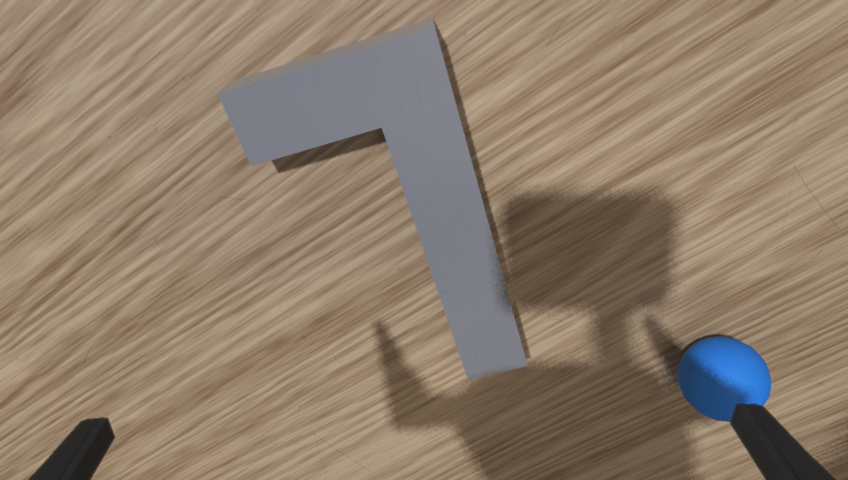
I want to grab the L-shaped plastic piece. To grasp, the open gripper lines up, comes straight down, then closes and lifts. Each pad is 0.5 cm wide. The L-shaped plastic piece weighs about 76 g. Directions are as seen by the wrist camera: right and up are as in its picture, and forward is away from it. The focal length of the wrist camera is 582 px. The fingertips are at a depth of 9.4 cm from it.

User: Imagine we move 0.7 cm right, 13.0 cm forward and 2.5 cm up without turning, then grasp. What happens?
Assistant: It's held firmly, and lifts cleanly.

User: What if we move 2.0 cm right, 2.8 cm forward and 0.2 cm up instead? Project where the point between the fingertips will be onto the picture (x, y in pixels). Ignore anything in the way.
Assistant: (519, 366)

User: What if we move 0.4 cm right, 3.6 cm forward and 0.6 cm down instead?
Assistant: (443, 394)

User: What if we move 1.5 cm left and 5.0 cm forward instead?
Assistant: (364, 357)

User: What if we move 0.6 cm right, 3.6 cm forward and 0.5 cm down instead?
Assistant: (450, 391)
